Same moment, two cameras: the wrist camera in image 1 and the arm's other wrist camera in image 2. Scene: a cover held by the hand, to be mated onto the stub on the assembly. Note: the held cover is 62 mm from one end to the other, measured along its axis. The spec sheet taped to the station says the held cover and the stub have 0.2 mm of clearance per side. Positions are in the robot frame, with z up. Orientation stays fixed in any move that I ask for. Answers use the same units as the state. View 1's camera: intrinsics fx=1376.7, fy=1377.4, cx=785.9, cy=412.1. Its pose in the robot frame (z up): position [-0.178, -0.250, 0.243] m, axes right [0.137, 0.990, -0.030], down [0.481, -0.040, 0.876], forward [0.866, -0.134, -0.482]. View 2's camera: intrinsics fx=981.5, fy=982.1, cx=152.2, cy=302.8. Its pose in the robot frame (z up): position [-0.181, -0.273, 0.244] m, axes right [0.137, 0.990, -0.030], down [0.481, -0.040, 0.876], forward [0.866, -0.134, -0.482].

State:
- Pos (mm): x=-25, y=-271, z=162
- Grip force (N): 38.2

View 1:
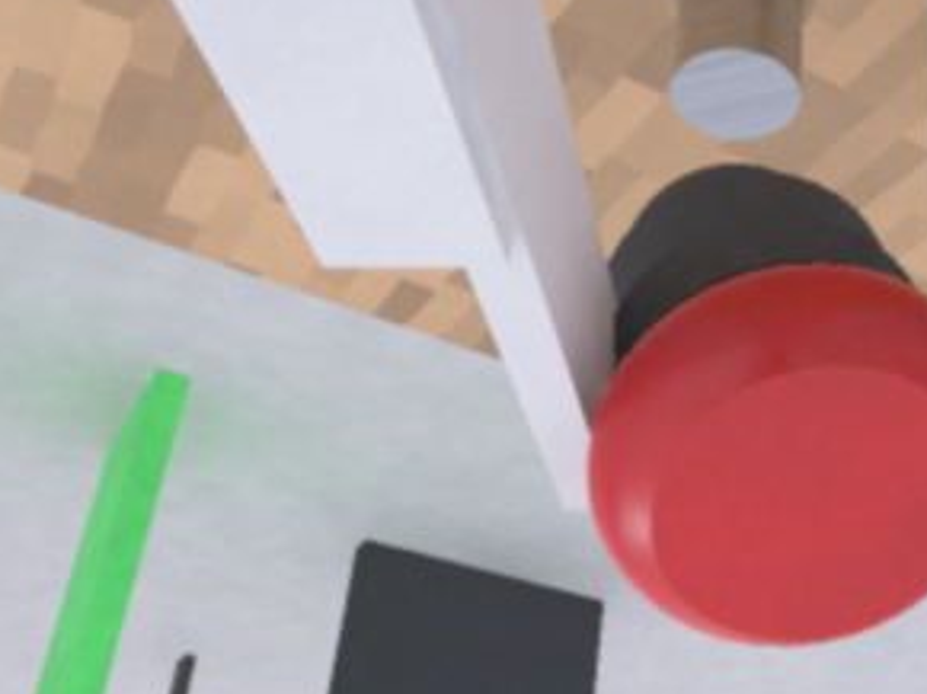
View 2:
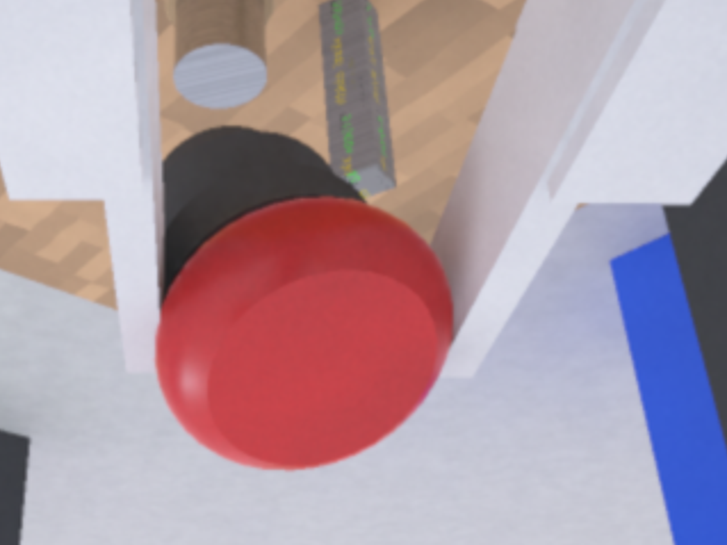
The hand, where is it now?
x=-25, y=-271, z=162
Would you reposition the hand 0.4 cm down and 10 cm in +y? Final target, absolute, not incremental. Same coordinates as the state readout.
x=-25, y=-171, z=158
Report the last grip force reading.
38.2 N
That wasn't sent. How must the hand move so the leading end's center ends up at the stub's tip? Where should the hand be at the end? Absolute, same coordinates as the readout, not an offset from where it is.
x=-27, y=-271, z=132
